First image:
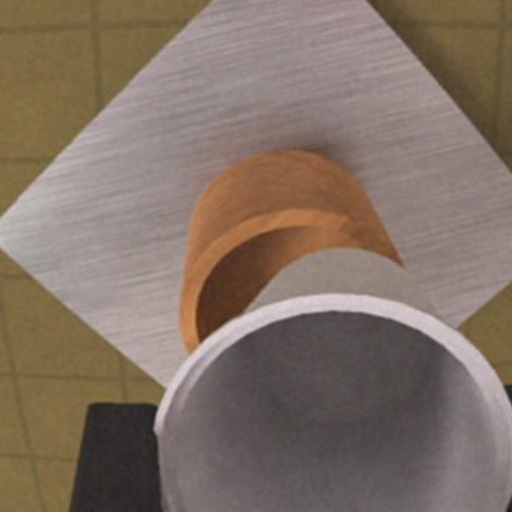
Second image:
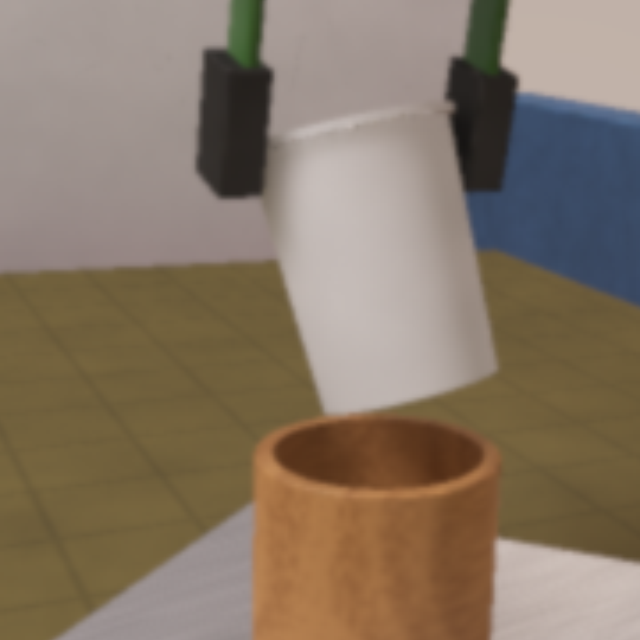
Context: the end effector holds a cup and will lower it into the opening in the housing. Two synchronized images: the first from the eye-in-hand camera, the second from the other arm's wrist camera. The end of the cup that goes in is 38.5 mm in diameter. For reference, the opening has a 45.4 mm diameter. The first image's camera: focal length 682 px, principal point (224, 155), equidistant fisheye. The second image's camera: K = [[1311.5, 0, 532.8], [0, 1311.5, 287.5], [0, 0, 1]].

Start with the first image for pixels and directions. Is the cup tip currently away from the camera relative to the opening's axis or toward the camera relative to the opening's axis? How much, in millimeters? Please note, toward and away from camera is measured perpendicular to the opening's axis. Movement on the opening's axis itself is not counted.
0 mm

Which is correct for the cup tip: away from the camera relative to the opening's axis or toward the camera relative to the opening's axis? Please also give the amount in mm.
0 mm

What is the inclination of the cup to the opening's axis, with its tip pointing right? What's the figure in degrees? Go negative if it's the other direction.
+6

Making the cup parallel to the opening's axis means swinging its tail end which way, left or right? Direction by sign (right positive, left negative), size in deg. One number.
+6

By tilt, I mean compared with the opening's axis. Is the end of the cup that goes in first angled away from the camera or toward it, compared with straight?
away

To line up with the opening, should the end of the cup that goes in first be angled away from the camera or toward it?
toward

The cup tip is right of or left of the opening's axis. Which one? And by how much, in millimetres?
8 mm right
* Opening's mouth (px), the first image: (297, 319)
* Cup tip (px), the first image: (342, 339)
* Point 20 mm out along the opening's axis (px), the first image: (307, 371)
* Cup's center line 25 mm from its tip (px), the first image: (340, 382)
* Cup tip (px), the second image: (411, 389)
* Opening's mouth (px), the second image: (379, 451)
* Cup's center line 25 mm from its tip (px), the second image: (383, 278)
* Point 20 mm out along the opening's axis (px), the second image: (382, 361)
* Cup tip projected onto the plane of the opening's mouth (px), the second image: (409, 443)
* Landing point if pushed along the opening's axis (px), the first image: (334, 309)
